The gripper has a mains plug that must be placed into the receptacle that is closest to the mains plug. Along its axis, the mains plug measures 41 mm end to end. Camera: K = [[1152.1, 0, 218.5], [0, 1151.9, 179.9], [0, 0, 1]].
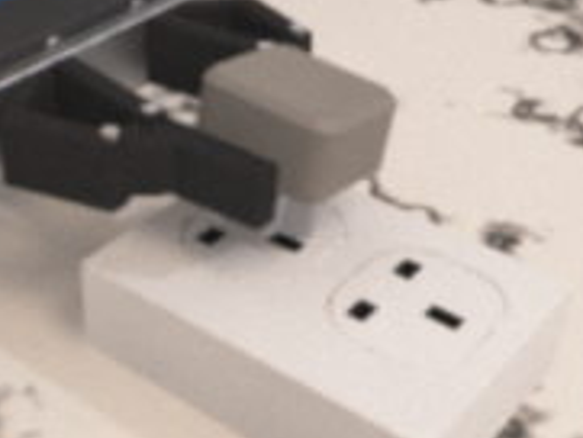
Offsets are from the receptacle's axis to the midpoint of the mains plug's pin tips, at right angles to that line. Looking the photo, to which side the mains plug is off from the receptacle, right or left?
Right
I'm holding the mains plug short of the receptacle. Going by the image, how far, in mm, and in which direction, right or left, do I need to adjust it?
3 mm, left
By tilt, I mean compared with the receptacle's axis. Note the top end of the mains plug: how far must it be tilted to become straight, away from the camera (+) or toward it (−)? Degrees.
-5°
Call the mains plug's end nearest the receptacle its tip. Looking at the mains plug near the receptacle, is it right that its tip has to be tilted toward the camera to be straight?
No
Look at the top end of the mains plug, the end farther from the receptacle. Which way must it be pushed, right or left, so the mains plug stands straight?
Left
